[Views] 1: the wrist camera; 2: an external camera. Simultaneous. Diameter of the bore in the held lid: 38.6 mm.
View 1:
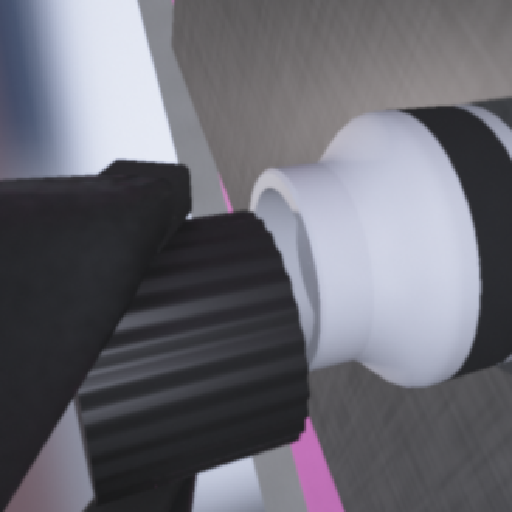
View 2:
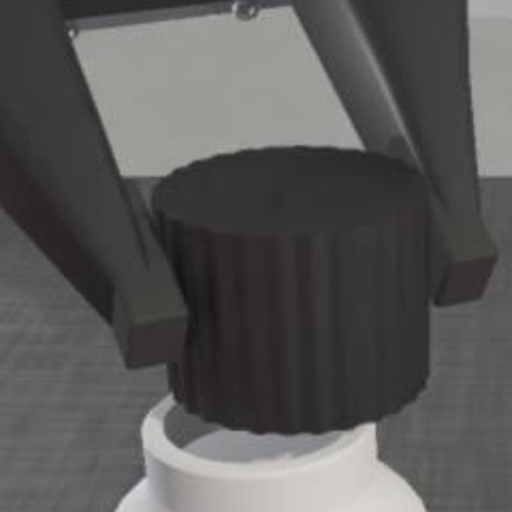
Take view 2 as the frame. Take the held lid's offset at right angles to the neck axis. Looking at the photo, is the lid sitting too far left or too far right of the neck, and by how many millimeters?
Too far right, 7.0 mm
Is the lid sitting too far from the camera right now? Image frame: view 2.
Yes
